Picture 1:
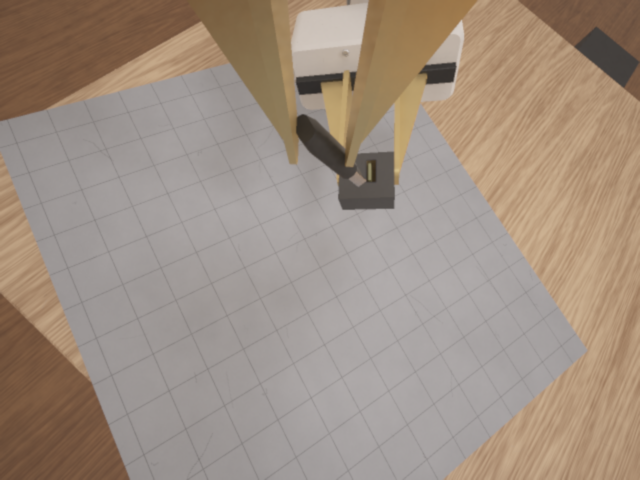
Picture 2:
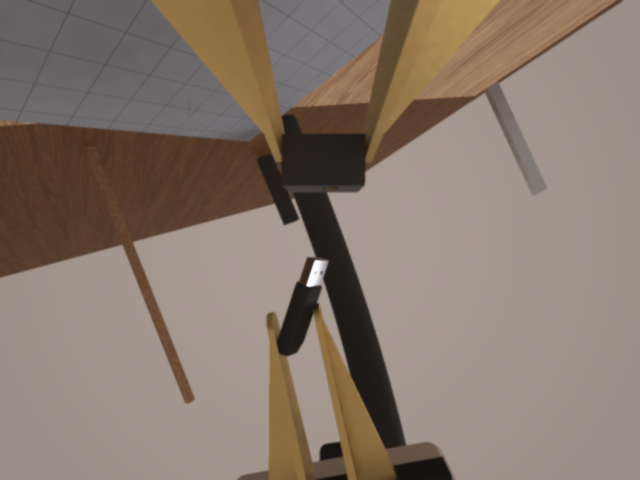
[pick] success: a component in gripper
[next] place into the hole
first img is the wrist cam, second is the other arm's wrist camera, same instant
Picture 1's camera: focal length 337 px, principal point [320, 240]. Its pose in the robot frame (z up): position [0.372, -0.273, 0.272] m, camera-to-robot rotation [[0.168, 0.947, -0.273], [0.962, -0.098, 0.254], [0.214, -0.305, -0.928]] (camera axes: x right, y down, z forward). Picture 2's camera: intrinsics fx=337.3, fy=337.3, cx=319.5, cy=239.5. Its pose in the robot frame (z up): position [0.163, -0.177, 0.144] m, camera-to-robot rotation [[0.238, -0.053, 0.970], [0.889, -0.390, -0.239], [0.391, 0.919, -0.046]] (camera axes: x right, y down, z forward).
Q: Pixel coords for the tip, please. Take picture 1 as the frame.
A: [356, 174]
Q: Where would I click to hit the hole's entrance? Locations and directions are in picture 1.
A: [371, 171]
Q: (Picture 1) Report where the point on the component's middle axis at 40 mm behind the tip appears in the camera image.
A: [310, 134]
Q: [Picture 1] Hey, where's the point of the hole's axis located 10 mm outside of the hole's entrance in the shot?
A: [370, 162]
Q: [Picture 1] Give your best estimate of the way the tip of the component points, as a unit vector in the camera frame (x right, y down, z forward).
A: [0.49, 0.18, 0.85]
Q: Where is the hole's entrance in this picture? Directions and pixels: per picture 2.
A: [330, 188]
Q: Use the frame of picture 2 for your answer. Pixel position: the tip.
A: [318, 258]
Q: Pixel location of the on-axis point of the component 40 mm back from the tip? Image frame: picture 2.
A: [290, 342]
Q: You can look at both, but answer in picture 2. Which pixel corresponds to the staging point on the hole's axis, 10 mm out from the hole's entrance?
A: [330, 214]
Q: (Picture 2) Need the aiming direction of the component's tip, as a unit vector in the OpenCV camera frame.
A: [0.31, -0.94, -0.10]
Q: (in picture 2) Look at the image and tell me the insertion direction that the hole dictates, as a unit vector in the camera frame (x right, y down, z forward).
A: [0.00, -1.00, -0.06]
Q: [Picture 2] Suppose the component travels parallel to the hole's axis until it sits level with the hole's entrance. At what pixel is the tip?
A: [318, 192]
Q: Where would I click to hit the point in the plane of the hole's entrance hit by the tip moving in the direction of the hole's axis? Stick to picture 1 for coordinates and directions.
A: [361, 197]
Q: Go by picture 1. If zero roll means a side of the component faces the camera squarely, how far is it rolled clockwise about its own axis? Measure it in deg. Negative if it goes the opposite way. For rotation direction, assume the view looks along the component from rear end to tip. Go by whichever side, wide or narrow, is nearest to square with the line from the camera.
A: 14.1
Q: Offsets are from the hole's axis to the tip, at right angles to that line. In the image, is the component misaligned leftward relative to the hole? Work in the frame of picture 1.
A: Yes
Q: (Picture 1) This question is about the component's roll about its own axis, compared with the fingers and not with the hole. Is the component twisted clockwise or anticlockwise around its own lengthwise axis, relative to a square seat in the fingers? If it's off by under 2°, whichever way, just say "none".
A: Anticlockwise
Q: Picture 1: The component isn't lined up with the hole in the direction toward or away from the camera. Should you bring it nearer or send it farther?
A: Farther
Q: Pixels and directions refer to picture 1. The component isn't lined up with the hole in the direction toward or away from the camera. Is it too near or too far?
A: Too near
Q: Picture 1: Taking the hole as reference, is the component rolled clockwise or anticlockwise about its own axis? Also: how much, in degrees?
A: Anticlockwise, 30.0°
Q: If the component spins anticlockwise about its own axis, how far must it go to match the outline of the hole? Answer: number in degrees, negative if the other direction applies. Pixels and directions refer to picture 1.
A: -30.0
